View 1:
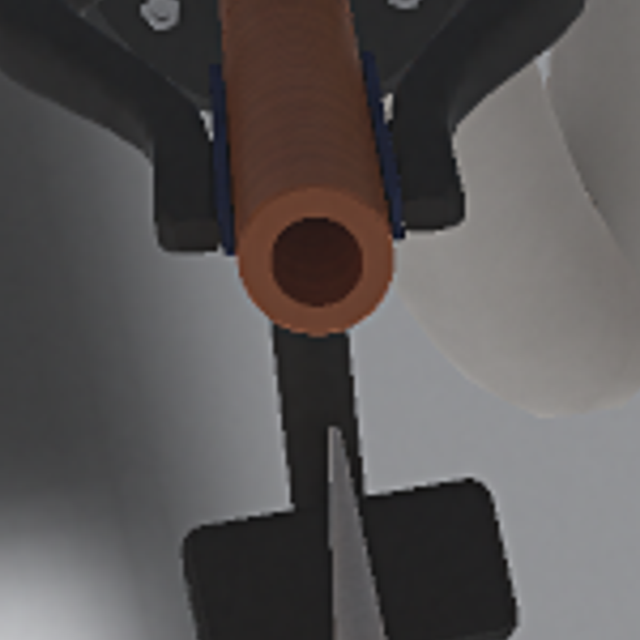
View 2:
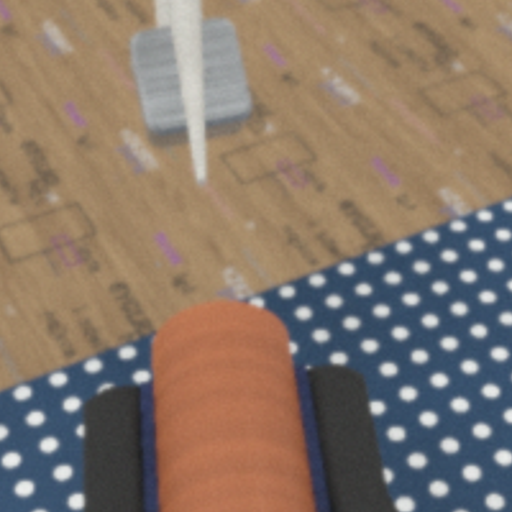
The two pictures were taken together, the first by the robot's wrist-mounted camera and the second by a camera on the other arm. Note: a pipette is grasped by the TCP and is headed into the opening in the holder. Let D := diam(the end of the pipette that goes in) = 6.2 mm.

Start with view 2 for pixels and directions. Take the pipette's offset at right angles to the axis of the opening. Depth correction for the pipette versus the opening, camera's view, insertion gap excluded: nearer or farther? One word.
farther
